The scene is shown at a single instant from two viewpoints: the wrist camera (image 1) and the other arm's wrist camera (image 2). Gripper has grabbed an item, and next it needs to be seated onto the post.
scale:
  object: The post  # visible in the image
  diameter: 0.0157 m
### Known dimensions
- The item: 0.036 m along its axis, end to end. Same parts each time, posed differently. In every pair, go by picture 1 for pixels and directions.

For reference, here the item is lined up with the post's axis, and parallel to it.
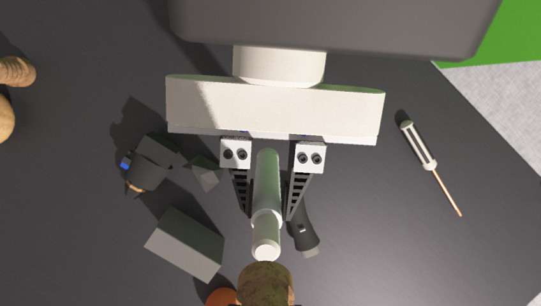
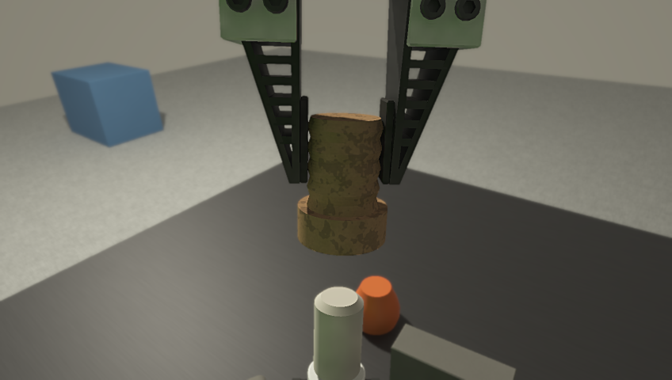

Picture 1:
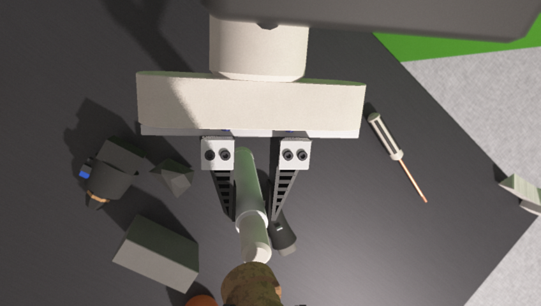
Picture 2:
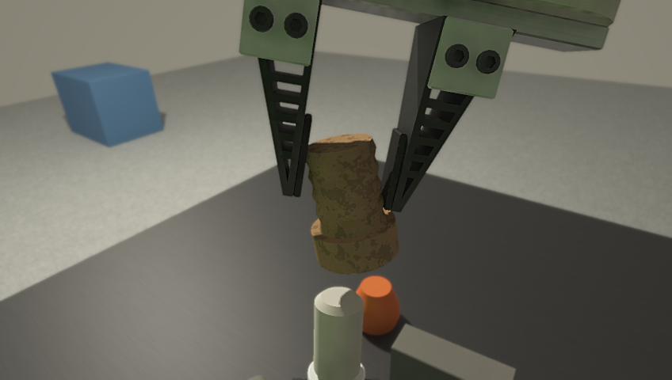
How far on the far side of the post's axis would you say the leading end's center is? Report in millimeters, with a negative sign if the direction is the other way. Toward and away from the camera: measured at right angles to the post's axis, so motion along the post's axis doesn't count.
+3.9
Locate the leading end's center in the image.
(247, 284)

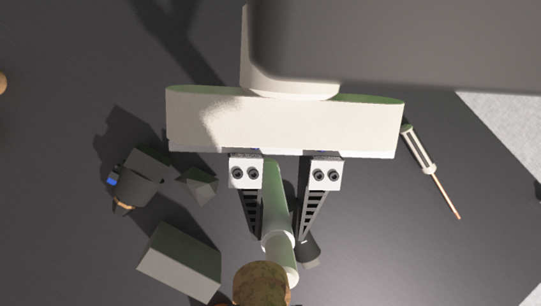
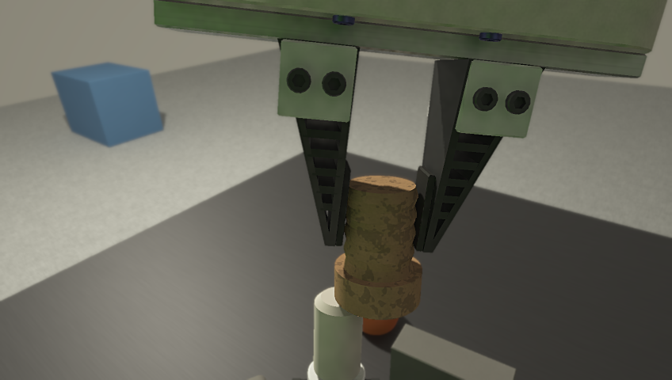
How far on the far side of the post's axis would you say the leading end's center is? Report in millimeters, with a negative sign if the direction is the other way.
-3.9
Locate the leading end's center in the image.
(260, 281)

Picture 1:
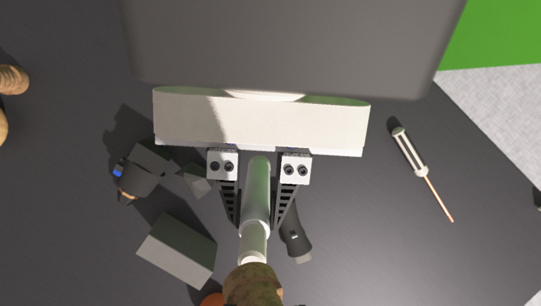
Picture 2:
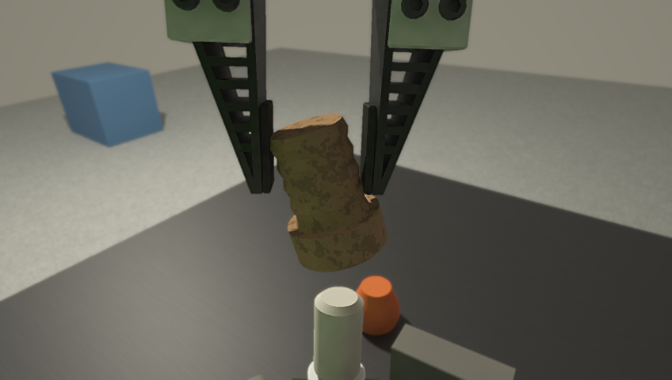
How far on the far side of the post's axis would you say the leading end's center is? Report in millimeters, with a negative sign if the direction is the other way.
-6.0
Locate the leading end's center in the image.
(249, 284)

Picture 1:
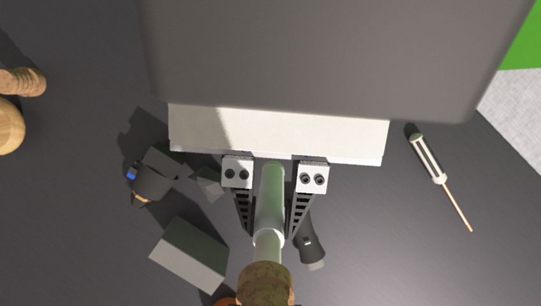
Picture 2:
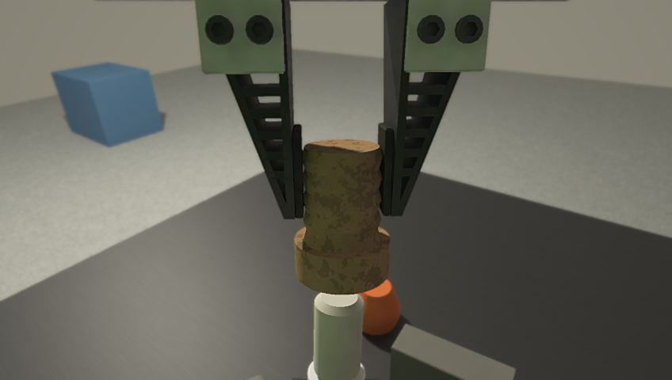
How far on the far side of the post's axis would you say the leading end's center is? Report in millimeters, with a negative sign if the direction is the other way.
-9.4
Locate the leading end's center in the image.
(265, 281)
